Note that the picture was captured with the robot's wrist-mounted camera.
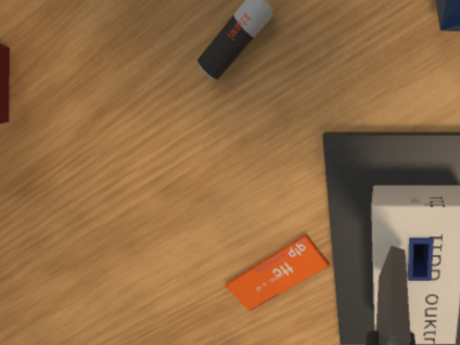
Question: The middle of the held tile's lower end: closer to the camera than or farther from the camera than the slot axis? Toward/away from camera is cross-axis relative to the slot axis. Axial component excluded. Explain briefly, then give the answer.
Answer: Tip at [391, 263], slot at [420, 260]
Gap along the axis ≈ 3.5 mm
Pushed straight in, it lands at [391, 260]
Its miss has a component of 2.6 px closer to the camera
Scale that way ≈ 1.88 px/mm
Offset = 2.6 / 1.88 = 1.4 mm
So: Closer
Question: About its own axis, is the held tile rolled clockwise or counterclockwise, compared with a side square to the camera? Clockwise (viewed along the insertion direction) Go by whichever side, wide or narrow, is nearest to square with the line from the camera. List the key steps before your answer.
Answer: Across its tip, its midline runs from [384, 261] to [398, 265]
Square to the camera, that would run from [384, 263] to [398, 263]
So it's rolled about 20° clockwise
So: Clockwise
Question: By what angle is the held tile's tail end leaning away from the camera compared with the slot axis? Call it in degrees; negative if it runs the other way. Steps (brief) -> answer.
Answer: If it were straight, the held tile would be seen about 27° from end-on
It's seen about 27° from end-on
Its tail end leans 27 - 27 = 0°
So: 0
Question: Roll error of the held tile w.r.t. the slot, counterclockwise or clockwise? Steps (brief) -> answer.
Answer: Across its tip, its midline runs from [384, 261] to [398, 265]
Matched to the slot, that would run from [384, 263] to [398, 263]
So it's rolled about 20° clockwise
So: Clockwise
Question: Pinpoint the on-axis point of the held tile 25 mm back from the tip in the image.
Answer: [391, 290]
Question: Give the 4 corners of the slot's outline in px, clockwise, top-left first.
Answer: [413, 243], [429, 243], [427, 277], [412, 277]
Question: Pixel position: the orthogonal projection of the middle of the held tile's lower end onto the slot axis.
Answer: [421, 264]
